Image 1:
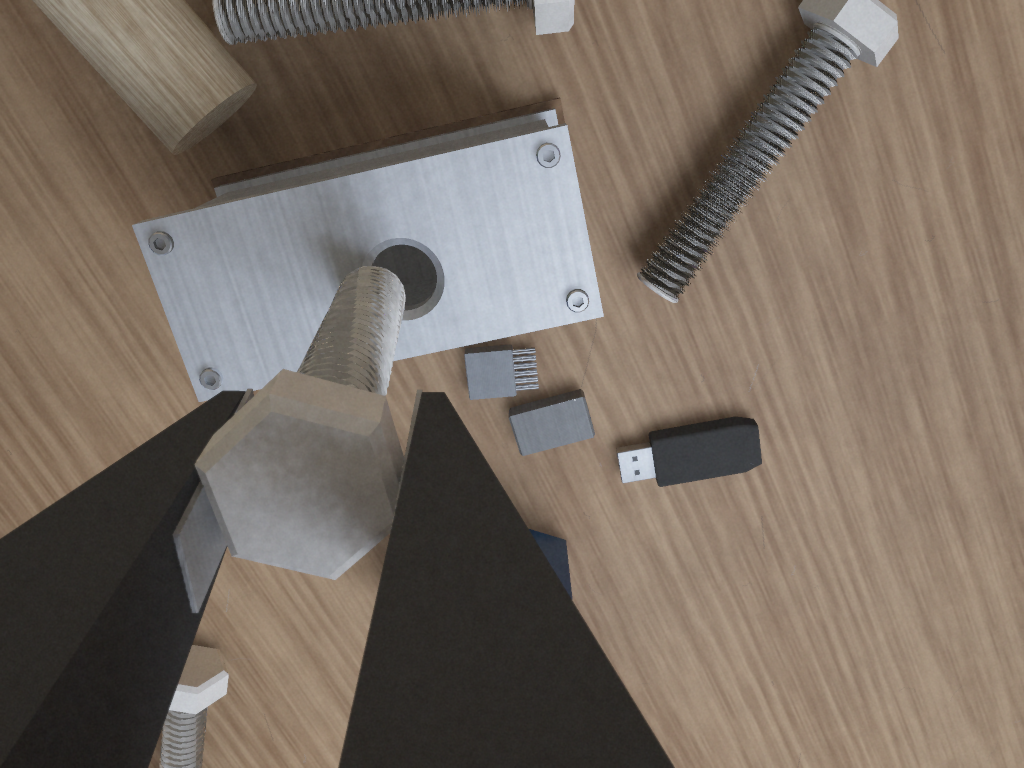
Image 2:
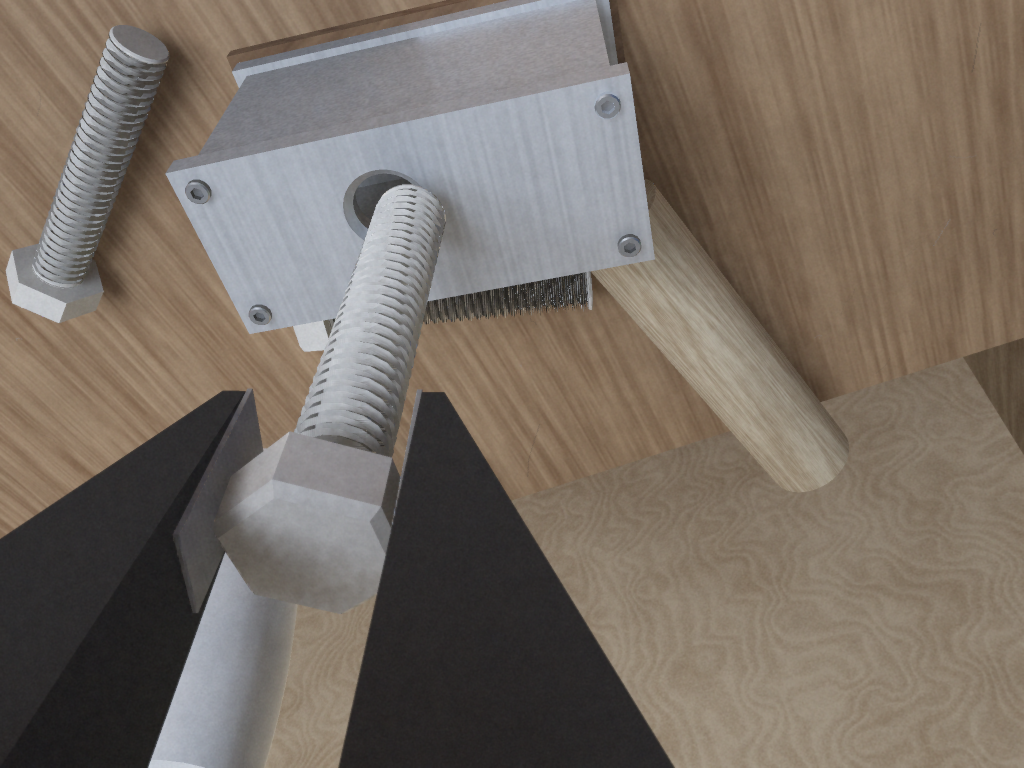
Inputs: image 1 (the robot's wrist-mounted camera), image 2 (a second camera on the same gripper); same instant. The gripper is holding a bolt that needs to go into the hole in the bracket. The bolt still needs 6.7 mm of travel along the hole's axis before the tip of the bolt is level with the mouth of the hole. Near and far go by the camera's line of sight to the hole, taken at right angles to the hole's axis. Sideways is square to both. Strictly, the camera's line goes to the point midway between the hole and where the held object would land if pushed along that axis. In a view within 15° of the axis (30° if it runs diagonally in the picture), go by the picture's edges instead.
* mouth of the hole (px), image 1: (402, 279)
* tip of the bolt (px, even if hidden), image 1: (372, 297)
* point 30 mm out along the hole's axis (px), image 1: (385, 314)
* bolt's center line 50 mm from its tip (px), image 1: (346, 371)
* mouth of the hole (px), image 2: (387, 210)
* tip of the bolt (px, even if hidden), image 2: (411, 214)
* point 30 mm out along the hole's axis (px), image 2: (371, 283)
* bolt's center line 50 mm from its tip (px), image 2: (370, 352)
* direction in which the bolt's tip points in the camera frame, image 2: [0.05, -0.64, 0.76]
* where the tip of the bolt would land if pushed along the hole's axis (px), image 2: (414, 200)
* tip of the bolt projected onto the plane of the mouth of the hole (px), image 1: (376, 290)
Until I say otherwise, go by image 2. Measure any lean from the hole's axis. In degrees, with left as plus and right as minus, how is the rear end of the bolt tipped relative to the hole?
+3°
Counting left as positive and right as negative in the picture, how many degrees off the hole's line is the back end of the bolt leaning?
3°
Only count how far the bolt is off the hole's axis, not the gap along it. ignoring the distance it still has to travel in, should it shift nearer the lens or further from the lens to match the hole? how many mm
further from the lens, 4.1 mm
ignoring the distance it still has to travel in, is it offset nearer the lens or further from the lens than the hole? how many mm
nearer the lens, 4.1 mm
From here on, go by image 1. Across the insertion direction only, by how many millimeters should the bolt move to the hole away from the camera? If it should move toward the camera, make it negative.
-5.4 mm
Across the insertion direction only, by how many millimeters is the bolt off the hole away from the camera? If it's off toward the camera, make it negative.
+5.4 mm
